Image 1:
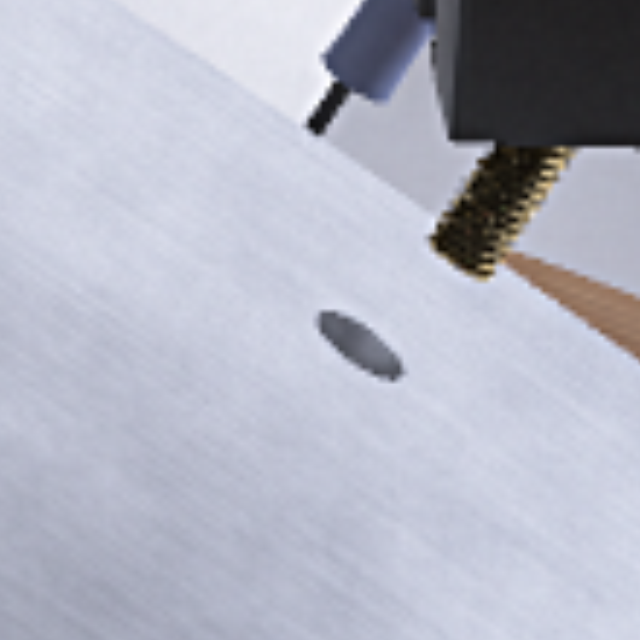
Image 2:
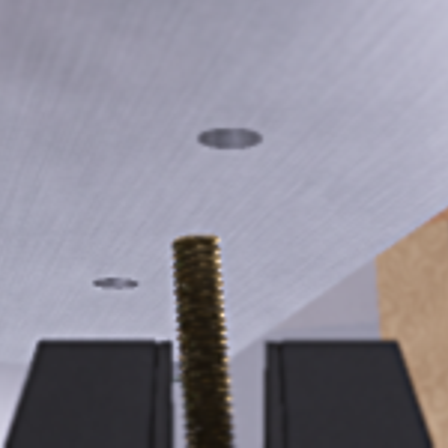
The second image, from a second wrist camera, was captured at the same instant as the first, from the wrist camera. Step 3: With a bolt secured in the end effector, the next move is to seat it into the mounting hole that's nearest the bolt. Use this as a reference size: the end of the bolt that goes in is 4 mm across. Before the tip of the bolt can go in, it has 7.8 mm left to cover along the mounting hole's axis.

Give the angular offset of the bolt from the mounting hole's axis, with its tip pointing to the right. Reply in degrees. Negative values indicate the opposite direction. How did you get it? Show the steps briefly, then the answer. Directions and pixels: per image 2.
Tip at [195, 240]
10 mm back along its center line: [205, 382]
If it were straight, that would be at [192, 383]
The difference has a component of 13.2 px to the right
At about 13.52 px/mm, that's 13.2 / 13.52 = 1.0 mm
Its tail end leans asin(1.0 / 10) = 6° that way, so its tip points to the left
So: -6

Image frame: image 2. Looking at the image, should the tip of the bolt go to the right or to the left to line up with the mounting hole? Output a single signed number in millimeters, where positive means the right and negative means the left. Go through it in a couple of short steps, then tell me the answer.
Tip at [195, 240], mounting hole at [230, 138]
Gap along the axis ≈ 7.8 mm
Pushed straight in, it lands at [197, 141]
Its miss has a component of 33.0 px to the left
Scale that way ≈ 12.06 px/mm
Offset = 33.0 / 12.06 = 2.7 mm
So: 2.7

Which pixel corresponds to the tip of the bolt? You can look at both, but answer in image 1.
[457, 259]

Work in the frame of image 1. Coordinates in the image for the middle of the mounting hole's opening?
[360, 345]

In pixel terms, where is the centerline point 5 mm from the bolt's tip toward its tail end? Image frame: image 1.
[512, 179]

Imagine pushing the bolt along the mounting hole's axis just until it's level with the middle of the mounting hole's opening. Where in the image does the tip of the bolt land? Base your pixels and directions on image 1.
[373, 375]

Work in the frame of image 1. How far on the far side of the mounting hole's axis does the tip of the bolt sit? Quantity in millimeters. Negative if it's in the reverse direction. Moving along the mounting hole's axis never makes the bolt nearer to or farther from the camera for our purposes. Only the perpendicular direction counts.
-2.4

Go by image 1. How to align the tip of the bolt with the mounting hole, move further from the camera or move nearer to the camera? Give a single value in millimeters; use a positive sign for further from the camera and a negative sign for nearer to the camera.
2.4
